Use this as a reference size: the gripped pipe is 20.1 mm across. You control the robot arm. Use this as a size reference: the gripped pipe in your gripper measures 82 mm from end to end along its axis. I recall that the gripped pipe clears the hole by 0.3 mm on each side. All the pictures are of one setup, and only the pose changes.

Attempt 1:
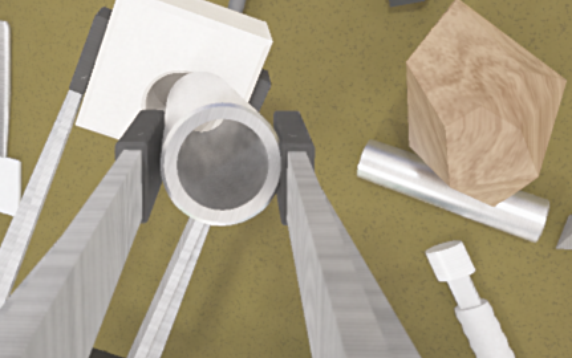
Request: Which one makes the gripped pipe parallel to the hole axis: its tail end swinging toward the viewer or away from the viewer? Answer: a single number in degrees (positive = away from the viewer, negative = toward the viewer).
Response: +14
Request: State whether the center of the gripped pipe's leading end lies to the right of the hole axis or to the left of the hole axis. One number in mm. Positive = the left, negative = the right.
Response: -6.3
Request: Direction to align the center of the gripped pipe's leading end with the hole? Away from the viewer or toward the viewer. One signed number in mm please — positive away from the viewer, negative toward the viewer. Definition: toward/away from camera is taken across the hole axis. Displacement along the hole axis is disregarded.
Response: +2.7
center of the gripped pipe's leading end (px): [201, 106]

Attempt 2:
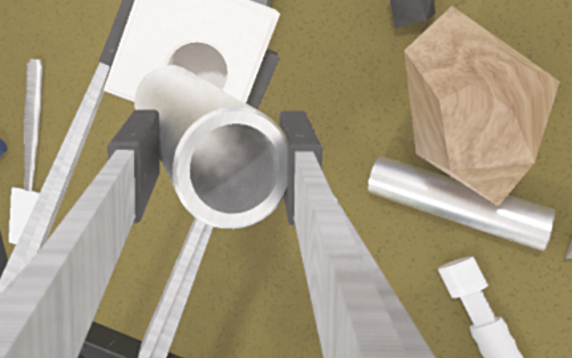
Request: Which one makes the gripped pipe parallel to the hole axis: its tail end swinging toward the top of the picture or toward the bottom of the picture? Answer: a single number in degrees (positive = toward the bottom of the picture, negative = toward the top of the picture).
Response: +3
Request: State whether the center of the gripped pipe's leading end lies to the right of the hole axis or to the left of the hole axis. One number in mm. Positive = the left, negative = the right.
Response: +5.9
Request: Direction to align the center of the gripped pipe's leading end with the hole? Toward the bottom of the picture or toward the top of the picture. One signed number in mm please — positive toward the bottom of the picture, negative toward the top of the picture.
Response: -3.2
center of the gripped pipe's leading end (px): [169, 100]

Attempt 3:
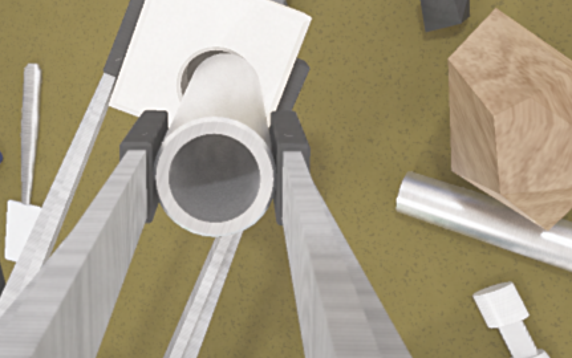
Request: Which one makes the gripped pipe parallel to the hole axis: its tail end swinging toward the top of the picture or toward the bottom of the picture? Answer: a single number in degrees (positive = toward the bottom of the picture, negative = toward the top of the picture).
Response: 0
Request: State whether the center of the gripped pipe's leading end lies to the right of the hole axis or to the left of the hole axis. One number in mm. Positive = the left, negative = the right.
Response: -2.8
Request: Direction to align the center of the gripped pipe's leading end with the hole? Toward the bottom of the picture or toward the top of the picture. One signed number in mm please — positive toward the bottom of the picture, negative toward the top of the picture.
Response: -0.5
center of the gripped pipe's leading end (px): [225, 88]
